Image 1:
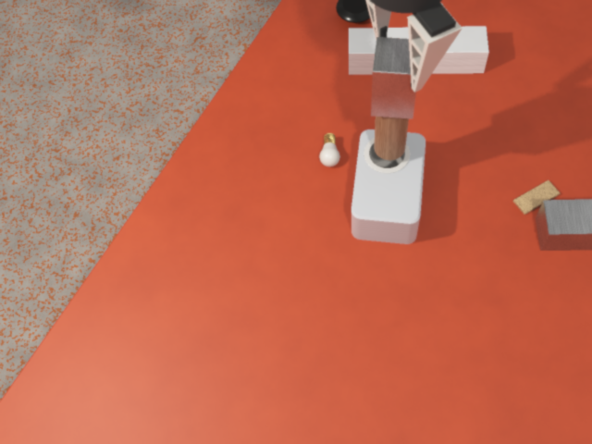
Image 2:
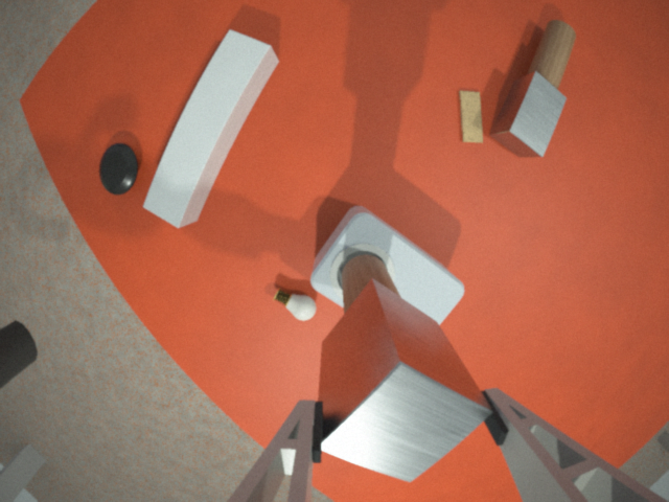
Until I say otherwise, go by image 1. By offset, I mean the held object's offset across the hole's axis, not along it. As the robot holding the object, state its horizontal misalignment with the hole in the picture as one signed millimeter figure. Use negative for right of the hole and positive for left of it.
-2 mm
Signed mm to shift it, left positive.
2 mm
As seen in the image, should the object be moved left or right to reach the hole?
Left
